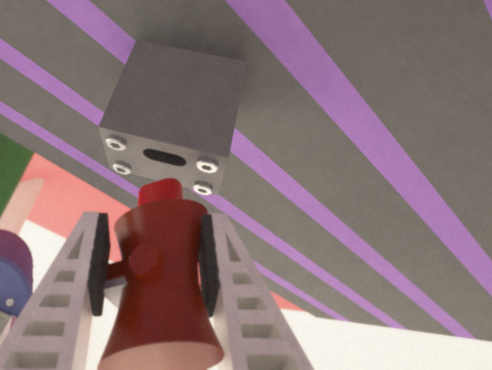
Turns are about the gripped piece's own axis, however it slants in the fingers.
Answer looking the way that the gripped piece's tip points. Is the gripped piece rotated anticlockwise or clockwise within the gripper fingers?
Anticlockwise
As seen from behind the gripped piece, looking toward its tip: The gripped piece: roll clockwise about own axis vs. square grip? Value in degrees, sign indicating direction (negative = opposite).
-26.4
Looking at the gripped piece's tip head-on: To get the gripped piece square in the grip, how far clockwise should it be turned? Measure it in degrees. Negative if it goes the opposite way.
-26.4
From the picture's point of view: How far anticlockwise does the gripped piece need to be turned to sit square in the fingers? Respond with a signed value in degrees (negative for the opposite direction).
-26.4
